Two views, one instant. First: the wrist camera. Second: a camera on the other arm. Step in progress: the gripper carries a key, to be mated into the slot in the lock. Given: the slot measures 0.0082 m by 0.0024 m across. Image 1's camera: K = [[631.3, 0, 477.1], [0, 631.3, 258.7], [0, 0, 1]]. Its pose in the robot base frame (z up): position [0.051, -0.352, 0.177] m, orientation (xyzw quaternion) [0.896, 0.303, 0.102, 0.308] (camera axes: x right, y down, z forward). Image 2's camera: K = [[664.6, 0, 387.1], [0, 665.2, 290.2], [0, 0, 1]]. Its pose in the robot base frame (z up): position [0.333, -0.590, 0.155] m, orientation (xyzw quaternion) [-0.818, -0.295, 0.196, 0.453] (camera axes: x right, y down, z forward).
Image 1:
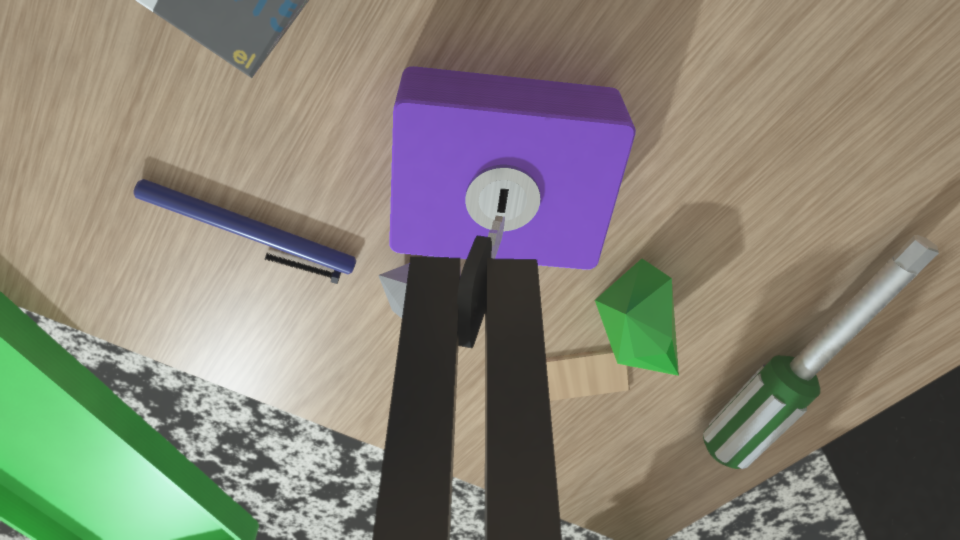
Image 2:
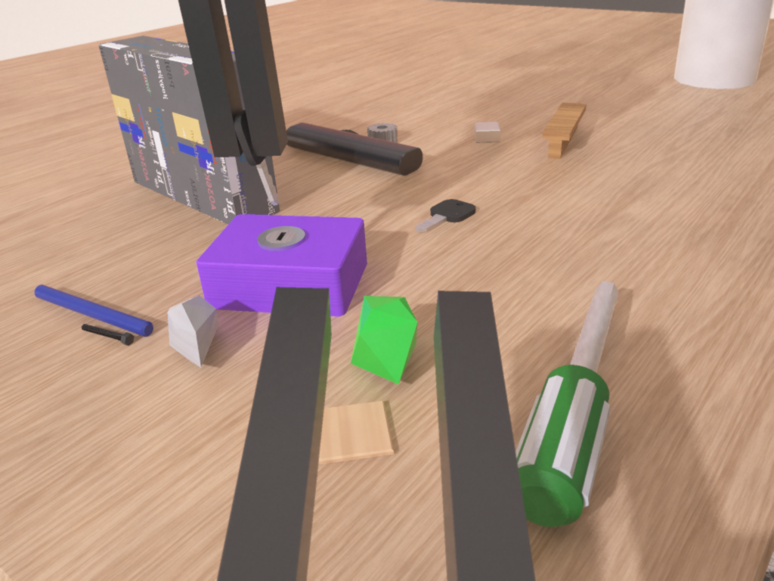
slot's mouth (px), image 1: (502, 200)
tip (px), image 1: (501, 219)
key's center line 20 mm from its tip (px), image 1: (485, 263)
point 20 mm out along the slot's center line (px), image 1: (505, 242)
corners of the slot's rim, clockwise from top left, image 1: (500, 188), (509, 188), (505, 213), (496, 212)
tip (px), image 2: (276, 204)
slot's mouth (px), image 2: (281, 236)
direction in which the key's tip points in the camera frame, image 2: [0.26, 0.85, 0.45]
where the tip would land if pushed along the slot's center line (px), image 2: (280, 233)
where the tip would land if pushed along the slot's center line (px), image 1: (499, 191)

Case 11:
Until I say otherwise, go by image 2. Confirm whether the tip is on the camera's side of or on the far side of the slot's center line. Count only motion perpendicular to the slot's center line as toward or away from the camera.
far side

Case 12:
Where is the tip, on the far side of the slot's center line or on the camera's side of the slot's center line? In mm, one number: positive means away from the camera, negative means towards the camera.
3

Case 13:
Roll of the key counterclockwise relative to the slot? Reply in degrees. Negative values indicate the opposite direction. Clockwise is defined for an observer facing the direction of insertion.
5

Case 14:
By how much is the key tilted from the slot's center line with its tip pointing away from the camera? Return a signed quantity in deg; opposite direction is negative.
-6

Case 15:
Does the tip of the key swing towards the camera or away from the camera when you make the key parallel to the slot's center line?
away

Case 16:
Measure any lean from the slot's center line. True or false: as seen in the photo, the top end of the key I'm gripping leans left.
True

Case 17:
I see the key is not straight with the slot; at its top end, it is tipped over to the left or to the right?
It is tipped to the left.
